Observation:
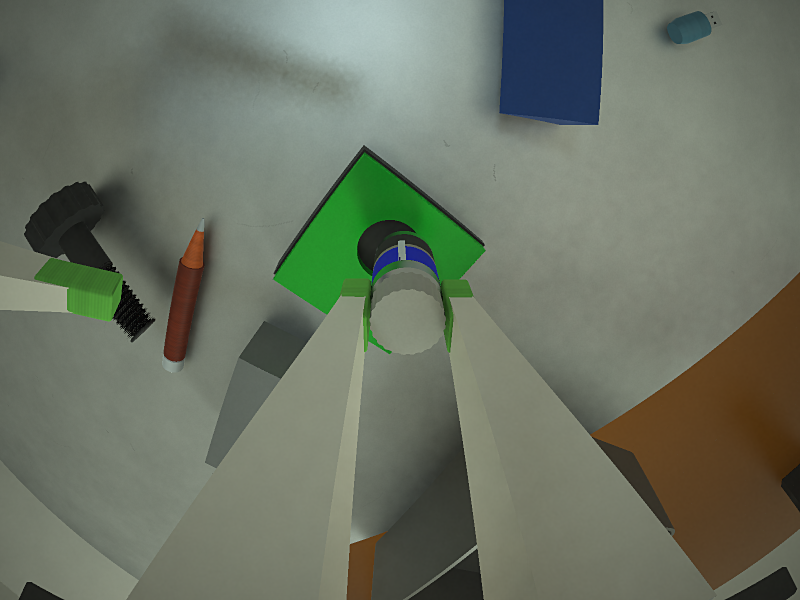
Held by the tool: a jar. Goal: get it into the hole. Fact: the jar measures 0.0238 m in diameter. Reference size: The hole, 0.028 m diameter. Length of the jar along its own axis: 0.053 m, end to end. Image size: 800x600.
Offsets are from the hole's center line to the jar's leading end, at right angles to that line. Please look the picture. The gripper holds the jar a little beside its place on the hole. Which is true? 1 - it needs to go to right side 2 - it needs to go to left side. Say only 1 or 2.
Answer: 2
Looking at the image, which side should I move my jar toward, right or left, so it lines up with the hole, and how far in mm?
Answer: Left, 5.7 mm
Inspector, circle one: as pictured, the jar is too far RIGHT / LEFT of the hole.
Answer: Right
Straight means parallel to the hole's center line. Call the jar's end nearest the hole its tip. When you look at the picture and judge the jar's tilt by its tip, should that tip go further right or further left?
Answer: The tip should go further left.
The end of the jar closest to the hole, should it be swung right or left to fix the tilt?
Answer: It should be swung left.
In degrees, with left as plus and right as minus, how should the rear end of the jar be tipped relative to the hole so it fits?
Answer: -2°
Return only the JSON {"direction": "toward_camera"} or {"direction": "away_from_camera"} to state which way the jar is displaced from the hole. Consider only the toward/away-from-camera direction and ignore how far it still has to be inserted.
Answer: {"direction": "away_from_camera"}
